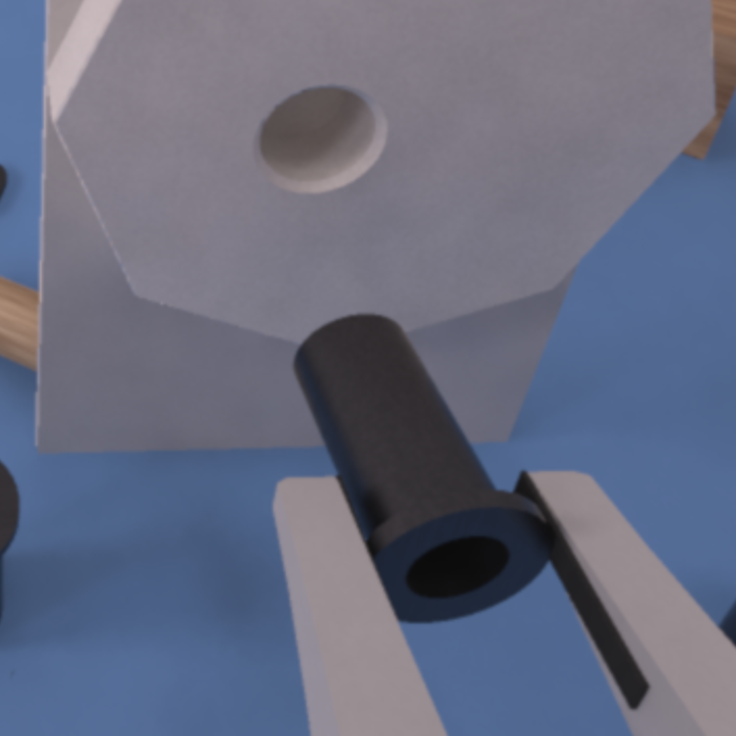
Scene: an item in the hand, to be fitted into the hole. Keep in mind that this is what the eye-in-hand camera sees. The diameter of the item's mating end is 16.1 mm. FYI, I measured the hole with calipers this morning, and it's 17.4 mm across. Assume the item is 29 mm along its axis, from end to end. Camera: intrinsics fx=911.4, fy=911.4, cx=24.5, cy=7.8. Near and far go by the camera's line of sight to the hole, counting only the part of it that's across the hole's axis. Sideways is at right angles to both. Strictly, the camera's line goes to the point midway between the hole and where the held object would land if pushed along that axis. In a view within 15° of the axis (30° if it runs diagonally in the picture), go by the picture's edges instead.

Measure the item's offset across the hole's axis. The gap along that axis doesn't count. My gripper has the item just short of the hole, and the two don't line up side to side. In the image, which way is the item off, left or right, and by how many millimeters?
Left, 9.1 mm

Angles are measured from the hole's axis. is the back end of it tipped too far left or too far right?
right

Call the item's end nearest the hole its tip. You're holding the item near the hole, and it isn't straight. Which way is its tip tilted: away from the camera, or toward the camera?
toward

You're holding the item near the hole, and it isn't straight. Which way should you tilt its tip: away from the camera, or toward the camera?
away

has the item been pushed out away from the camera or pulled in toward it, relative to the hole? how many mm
pushed out away from the camera, 17.9 mm

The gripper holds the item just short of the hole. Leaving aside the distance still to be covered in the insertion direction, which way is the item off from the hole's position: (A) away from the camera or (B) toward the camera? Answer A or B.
A
